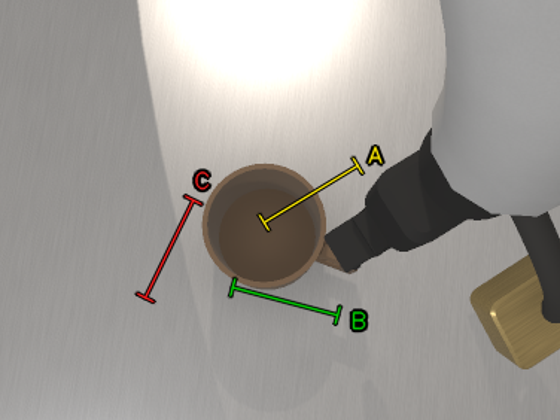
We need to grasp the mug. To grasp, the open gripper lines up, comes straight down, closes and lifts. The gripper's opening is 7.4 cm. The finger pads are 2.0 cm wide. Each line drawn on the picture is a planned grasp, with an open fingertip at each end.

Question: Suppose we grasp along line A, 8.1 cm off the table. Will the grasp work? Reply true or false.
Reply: true
